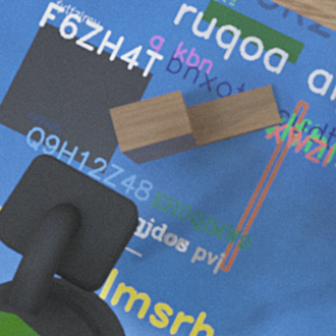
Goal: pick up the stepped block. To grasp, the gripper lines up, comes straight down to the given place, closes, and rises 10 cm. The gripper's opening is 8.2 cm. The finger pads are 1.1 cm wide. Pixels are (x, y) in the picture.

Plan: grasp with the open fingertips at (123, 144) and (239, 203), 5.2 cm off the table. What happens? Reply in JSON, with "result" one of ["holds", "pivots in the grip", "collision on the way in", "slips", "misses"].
{"result": "collision on the way in"}
